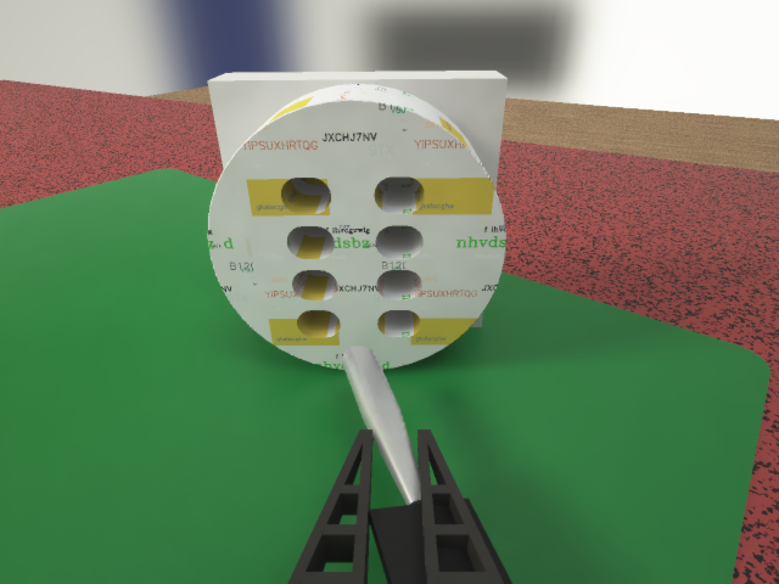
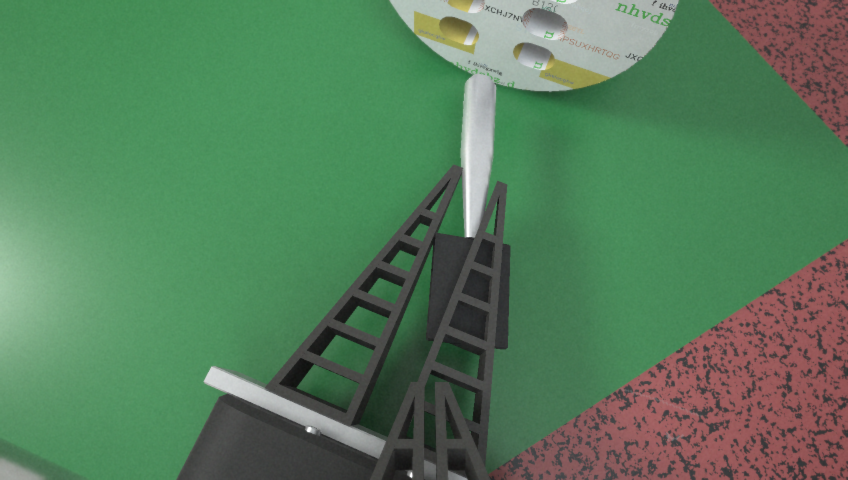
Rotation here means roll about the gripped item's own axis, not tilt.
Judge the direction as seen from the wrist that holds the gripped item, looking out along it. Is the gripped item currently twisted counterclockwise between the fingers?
no

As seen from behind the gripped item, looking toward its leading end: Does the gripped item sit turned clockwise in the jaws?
yes

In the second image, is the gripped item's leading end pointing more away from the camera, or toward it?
away

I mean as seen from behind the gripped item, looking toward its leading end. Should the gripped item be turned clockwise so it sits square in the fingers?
no

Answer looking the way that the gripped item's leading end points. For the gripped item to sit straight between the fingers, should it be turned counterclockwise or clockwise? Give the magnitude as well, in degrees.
counterclockwise, 13°
